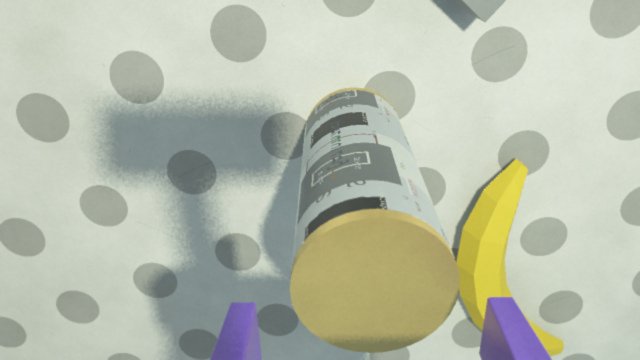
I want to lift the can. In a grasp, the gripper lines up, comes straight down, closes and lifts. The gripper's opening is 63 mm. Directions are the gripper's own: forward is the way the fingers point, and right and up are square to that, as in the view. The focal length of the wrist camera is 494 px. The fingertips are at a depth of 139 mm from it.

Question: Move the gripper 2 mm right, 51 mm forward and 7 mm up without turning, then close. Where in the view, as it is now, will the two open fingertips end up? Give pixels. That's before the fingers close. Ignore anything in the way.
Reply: [278, 217] and [450, 212]

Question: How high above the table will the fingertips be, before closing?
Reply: 100 mm

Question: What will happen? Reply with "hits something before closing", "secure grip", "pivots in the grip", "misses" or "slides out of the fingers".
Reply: secure grip
